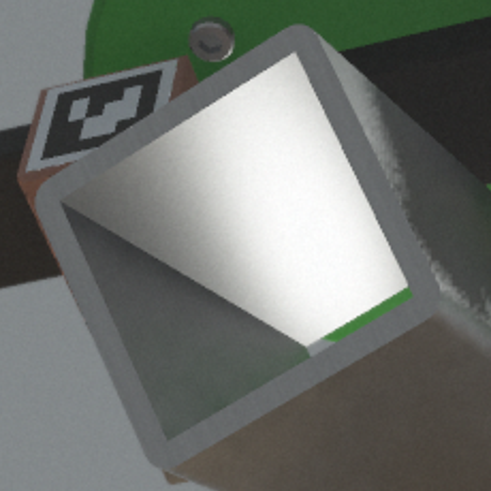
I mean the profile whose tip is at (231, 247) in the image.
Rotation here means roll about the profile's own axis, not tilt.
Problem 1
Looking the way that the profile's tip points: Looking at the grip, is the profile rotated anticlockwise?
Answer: no
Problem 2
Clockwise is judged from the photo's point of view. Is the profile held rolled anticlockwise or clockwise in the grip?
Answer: anticlockwise
